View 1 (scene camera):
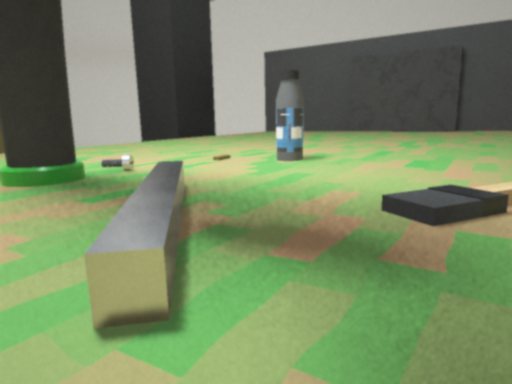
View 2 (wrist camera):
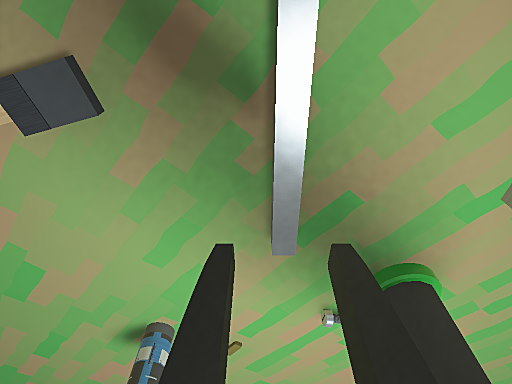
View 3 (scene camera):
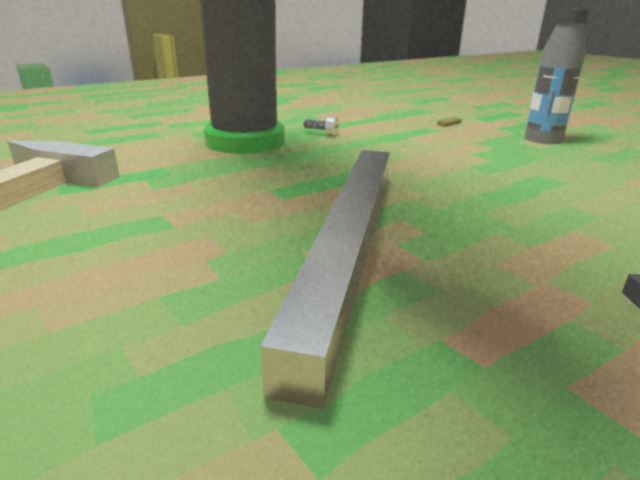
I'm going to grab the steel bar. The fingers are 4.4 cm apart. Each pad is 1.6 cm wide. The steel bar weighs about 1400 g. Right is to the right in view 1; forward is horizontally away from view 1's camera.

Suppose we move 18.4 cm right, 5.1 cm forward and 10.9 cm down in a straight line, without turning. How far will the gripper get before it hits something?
All the way
